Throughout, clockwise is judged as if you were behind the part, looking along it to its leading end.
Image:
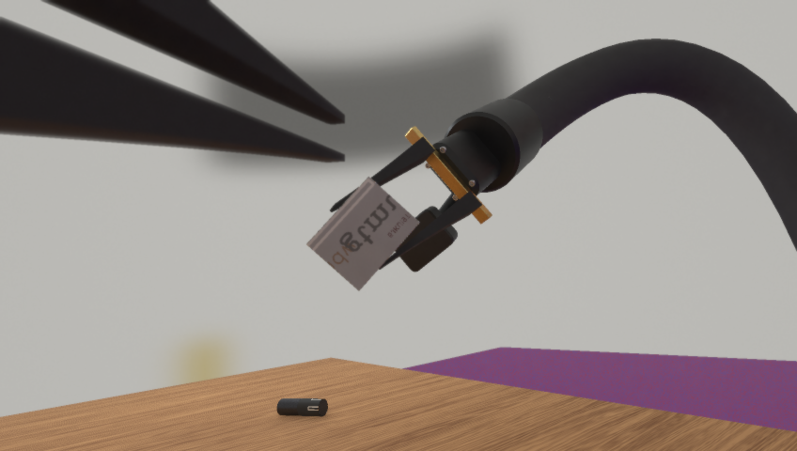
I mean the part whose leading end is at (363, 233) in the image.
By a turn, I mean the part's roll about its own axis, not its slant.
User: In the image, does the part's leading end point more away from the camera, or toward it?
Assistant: Toward
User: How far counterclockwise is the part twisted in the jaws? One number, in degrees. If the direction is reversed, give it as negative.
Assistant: -8
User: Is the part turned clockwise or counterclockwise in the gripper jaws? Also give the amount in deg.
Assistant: 8° clockwise
